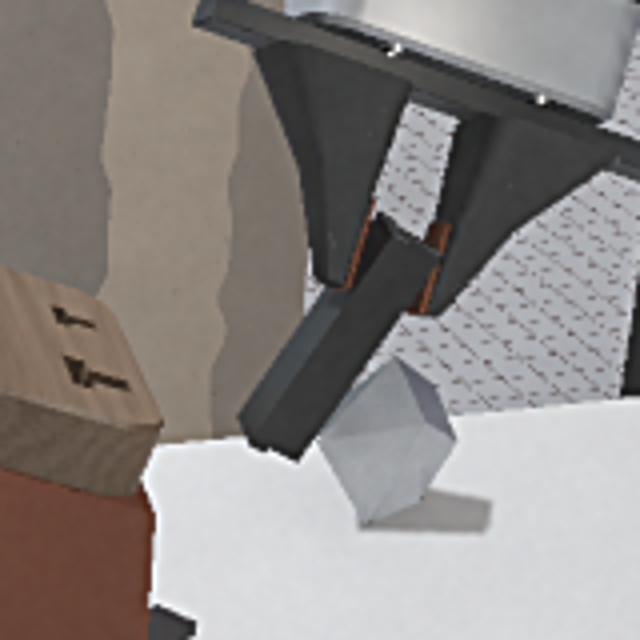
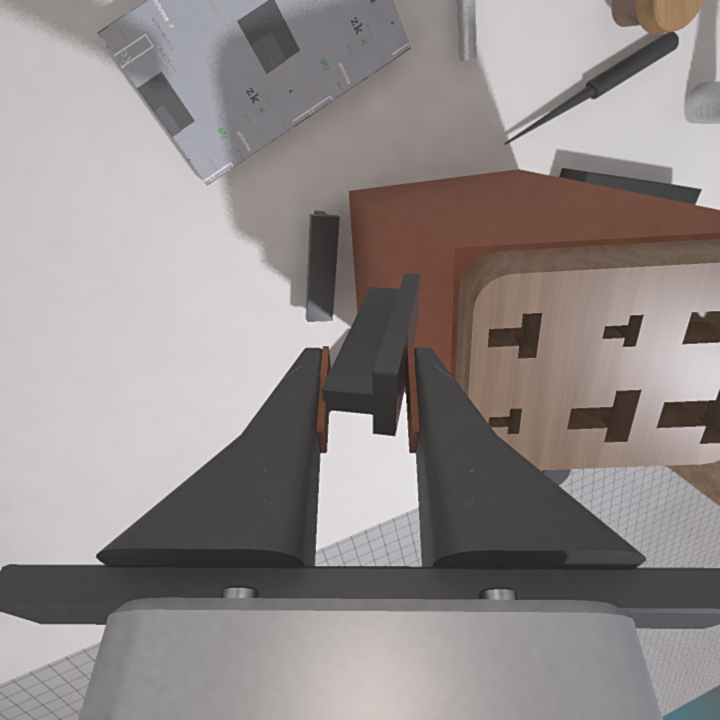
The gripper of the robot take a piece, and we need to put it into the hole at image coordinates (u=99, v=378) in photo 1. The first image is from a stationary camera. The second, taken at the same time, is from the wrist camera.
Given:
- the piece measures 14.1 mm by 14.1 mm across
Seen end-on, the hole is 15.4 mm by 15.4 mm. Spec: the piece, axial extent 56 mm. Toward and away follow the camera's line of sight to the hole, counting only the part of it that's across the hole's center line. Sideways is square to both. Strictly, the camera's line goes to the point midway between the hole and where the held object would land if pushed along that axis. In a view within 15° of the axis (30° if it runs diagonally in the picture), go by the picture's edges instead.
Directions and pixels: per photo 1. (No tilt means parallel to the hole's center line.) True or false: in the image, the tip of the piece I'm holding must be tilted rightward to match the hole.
True
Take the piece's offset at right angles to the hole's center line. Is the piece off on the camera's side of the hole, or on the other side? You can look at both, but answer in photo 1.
the camera's side
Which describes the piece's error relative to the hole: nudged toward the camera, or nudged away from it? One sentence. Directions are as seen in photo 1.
It's nudged toward the camera.
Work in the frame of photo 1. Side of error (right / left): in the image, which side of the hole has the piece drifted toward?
Right
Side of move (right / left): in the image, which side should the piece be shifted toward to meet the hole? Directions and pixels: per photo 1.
Left
